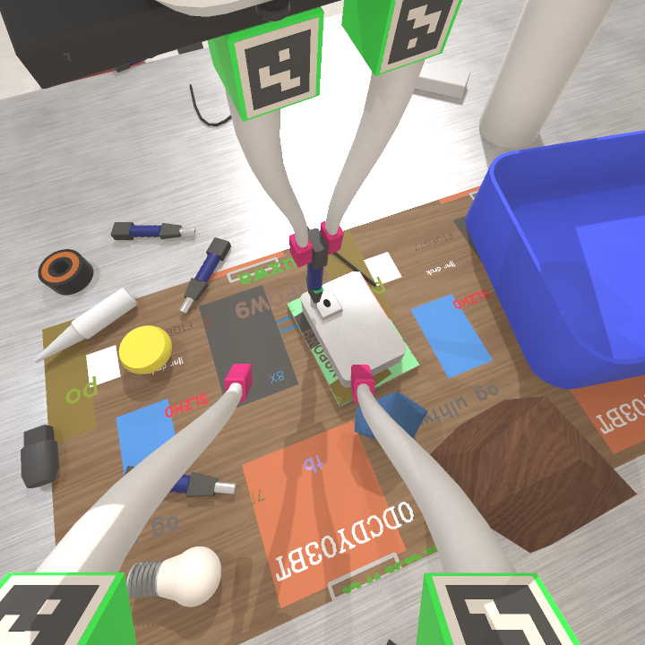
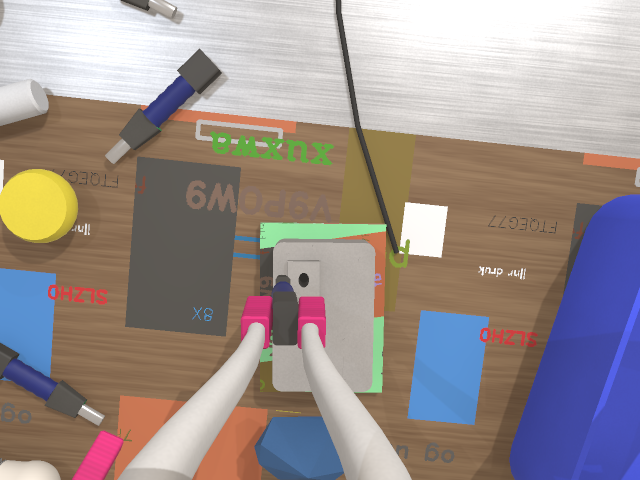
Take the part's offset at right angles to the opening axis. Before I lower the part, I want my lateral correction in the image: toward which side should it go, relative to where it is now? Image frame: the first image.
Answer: The right.
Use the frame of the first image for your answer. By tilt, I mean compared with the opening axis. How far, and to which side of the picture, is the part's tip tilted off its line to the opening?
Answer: 4° to the left
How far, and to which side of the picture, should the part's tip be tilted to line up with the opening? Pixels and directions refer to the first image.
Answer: 4° to the right
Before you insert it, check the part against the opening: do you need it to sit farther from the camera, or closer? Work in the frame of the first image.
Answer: Farther
